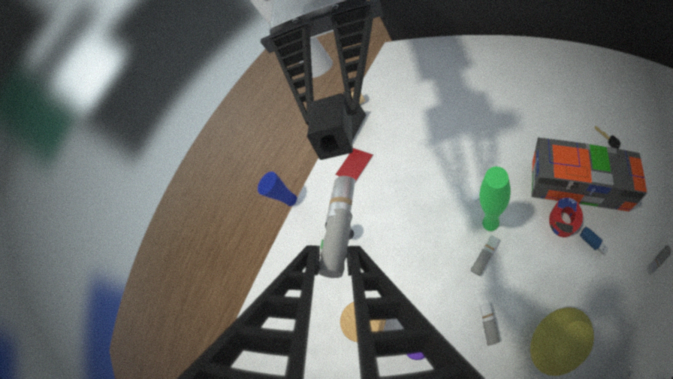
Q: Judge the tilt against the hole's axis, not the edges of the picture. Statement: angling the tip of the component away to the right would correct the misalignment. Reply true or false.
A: false
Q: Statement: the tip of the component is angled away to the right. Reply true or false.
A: true
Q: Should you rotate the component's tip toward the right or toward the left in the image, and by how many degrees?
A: Toward the left, 8°
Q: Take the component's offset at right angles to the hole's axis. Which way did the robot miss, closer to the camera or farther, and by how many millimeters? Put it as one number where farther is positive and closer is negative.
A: +7 mm
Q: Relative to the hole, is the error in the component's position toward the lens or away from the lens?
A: Away from the lens
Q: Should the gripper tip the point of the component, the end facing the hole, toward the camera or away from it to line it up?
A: Away from it
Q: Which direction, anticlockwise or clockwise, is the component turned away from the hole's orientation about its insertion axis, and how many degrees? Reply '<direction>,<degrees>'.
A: clockwise,32
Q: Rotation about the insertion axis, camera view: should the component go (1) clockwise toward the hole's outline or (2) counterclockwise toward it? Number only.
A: 2
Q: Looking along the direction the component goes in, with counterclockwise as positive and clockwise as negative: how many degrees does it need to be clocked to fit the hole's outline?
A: 32°
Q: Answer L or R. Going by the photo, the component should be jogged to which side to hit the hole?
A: L
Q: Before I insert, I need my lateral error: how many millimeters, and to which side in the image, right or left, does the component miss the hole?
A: 8 mm, right
